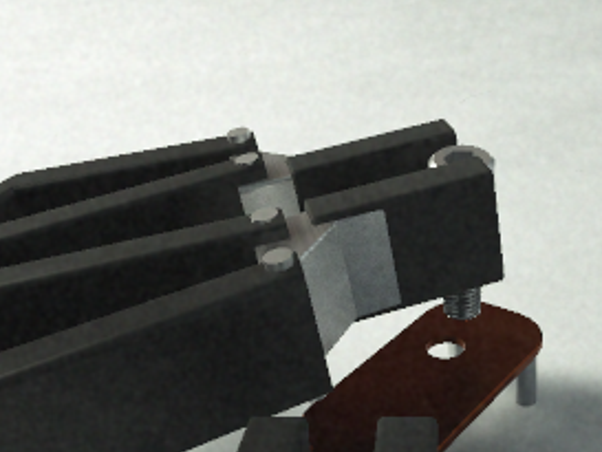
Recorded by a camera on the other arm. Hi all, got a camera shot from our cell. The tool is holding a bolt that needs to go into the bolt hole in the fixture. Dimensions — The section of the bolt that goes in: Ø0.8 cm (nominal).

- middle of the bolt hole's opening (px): [445, 346]
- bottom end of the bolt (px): [462, 309]
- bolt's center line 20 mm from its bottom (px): [462, 230]
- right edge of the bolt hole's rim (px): [465, 345]
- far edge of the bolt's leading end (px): [461, 298]
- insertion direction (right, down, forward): [0.06, 0.85, 0.53]
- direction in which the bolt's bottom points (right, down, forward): [0.03, 0.79, 0.61]
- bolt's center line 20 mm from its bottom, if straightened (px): [458, 225]
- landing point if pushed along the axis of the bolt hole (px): [463, 343]
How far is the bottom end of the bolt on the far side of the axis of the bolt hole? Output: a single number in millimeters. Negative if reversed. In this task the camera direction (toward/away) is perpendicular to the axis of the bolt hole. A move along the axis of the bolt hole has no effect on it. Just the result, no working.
0.8
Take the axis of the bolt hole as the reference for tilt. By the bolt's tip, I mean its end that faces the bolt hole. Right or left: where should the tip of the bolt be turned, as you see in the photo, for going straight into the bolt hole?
right
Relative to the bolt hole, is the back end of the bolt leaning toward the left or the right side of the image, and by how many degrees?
Toward the right side, 2 degrees
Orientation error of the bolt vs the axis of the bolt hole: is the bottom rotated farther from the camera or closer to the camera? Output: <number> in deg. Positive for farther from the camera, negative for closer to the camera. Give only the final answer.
6
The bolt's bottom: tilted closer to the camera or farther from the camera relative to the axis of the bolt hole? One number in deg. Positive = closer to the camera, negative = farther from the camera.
-6
